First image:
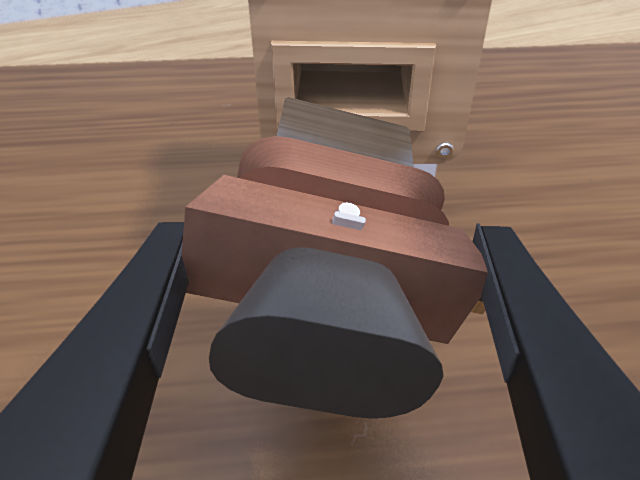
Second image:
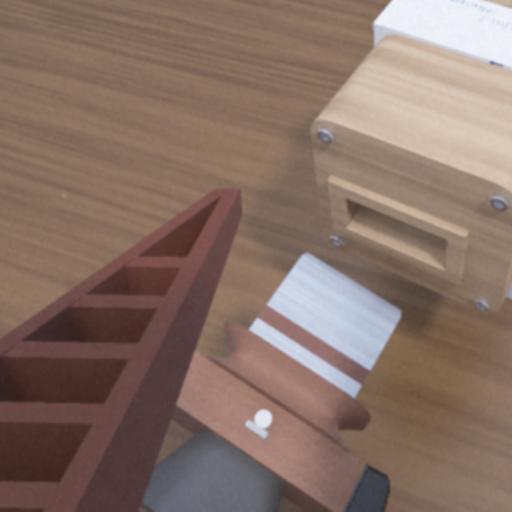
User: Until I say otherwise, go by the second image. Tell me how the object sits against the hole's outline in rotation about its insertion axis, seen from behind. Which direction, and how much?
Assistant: Clockwise, 14 degrees
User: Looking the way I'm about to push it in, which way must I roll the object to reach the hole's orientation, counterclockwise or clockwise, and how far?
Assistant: Counterclockwise, 14°.
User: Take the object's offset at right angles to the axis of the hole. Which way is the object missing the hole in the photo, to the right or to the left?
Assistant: It's missing it to the left.
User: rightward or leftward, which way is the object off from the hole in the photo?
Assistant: leftward
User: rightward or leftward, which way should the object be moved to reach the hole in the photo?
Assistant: rightward
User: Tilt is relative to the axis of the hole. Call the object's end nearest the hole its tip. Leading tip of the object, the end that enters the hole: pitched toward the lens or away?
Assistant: Toward the lens
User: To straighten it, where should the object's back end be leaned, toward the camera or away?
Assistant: It should be leaned toward the camera.
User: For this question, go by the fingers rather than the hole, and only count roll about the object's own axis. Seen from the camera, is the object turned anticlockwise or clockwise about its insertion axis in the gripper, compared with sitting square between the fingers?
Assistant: Clockwise
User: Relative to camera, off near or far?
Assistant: Far
